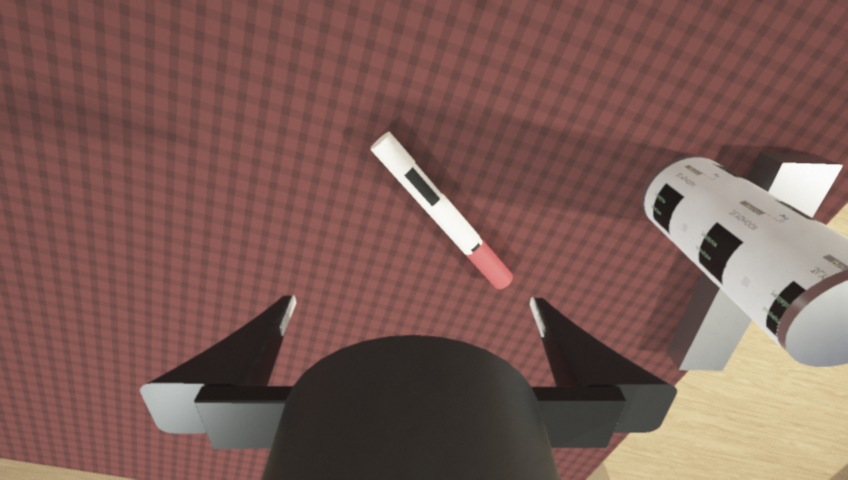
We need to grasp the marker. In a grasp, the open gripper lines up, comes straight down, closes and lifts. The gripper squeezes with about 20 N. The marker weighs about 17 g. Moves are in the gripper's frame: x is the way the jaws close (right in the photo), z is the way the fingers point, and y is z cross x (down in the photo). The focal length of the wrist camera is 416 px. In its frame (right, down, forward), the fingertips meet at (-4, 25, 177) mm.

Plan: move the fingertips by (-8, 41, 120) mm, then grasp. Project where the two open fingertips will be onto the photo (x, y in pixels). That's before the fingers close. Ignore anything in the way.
(334, 238) and (472, 239)

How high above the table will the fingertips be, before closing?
5 mm

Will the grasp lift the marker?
No.

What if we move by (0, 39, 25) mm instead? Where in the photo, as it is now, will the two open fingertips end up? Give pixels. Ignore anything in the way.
(317, 327) and (508, 328)

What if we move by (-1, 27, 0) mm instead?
(302, 345) and (520, 346)
